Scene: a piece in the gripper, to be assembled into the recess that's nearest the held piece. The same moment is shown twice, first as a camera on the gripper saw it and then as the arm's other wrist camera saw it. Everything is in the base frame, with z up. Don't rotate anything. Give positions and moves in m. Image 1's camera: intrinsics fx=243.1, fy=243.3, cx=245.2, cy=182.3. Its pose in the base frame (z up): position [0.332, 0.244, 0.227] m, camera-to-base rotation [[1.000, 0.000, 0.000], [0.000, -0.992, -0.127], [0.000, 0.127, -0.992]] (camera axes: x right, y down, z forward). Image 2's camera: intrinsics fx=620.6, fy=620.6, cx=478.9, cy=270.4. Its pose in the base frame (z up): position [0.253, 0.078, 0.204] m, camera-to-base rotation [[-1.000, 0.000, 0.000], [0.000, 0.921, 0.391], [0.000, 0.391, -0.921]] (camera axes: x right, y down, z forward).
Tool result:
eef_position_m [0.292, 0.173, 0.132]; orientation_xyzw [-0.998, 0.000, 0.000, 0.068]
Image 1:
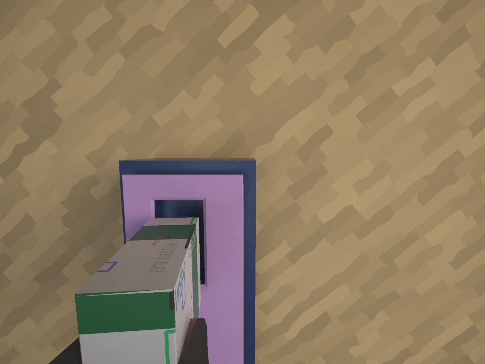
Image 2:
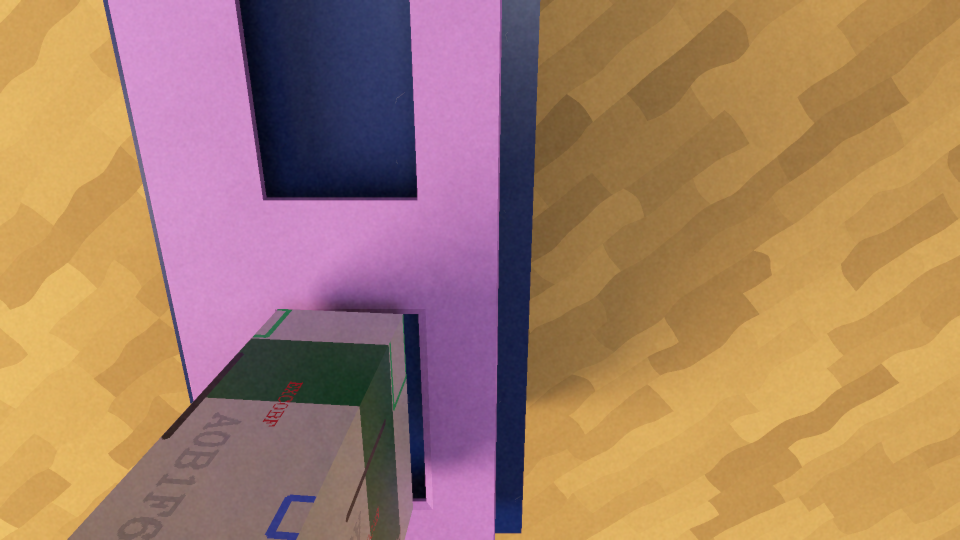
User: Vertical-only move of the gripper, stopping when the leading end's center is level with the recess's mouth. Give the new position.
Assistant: [0.292, 0.173, 0.123]
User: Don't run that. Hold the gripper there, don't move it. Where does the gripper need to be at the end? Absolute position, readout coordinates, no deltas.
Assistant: [0.292, 0.173, 0.132]
